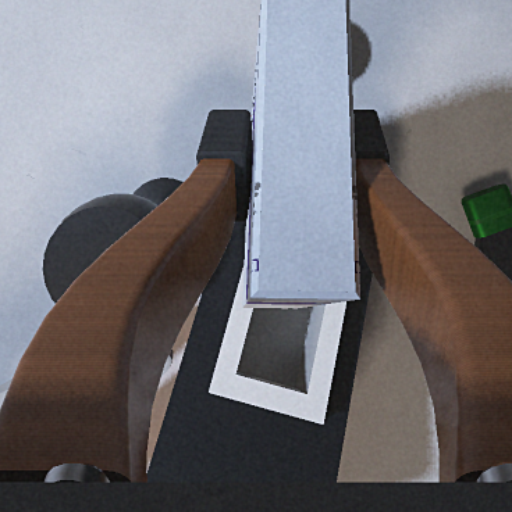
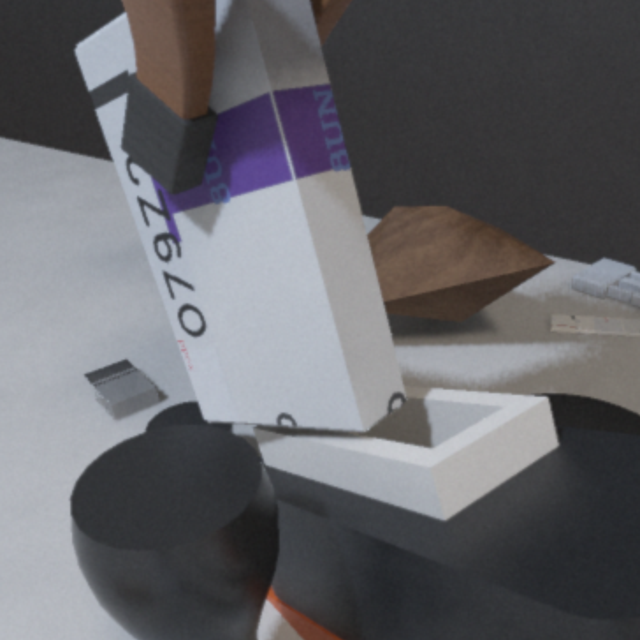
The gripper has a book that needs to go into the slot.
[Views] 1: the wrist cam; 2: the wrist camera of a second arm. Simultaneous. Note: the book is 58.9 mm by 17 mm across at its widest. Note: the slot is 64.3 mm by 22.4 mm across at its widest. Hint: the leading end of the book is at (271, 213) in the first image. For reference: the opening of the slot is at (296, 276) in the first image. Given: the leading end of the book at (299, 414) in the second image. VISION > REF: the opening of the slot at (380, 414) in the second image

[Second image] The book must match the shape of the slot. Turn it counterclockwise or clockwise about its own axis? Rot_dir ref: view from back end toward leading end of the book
clockwise

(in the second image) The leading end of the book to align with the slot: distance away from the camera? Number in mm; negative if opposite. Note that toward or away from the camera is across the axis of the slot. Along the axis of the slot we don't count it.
-8.0

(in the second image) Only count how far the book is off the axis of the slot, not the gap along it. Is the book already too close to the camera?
No

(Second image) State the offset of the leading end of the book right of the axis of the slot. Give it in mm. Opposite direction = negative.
-19.8

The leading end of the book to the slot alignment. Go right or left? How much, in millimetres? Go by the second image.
right, 19.8 mm

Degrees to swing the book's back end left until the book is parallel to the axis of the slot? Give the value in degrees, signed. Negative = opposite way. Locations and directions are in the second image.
1.6

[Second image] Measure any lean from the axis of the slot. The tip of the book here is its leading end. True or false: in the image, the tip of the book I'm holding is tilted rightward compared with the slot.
False

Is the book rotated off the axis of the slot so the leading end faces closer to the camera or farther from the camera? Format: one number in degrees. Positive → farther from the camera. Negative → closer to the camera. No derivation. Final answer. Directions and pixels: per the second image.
2.6
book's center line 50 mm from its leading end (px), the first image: (284, 179)
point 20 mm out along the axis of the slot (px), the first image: (304, 268)
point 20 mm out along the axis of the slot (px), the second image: (358, 338)
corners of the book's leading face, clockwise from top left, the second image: (209, 422), (248, 400), (403, 405), (365, 432)
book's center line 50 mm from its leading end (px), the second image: (240, 220)
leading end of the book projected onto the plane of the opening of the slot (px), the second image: (304, 429)
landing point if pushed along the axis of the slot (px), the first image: (270, 216)

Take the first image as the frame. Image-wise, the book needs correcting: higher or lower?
Lower
